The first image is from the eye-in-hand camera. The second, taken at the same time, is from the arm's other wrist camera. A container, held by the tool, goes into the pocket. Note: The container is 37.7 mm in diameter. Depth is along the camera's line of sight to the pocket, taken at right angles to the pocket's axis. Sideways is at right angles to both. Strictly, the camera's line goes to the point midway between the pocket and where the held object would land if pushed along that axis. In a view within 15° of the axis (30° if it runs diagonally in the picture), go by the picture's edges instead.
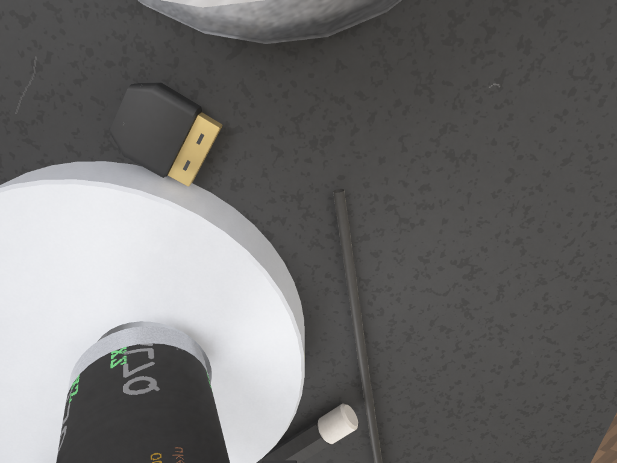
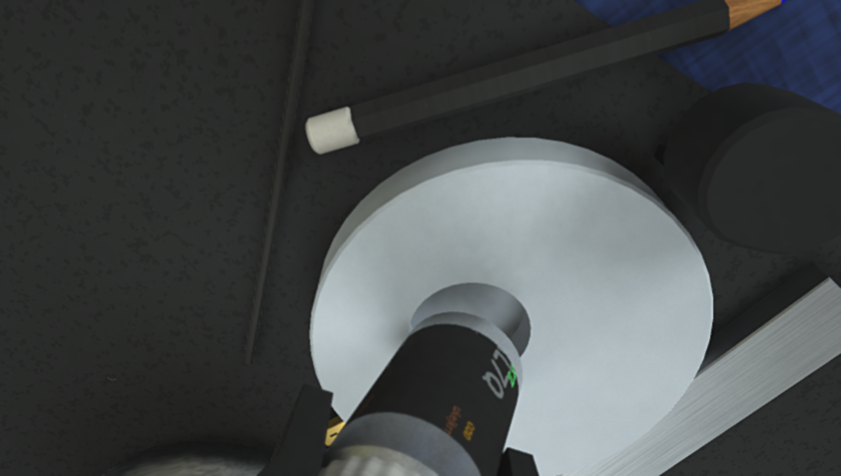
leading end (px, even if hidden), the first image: (140, 375)
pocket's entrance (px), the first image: (151, 370)
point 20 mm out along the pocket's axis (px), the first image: (129, 420)
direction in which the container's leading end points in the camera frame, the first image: [-0.36, -0.39, 0.85]
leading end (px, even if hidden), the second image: (462, 364)
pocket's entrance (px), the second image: (469, 334)
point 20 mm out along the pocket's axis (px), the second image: (475, 377)
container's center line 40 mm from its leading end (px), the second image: (423, 445)
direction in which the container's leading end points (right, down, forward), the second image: [0.31, -0.32, 0.90]
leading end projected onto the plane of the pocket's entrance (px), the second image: (460, 347)
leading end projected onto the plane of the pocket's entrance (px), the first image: (150, 356)

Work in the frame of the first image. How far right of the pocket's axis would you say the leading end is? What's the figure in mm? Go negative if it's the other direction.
-2.5

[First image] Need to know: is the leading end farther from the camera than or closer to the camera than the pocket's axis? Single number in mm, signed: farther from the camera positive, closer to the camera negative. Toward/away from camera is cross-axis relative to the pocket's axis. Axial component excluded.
-5.3

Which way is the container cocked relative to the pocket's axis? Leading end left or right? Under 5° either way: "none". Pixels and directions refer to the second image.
right

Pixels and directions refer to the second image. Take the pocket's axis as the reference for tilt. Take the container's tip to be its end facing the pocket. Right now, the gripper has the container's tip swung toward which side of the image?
Right
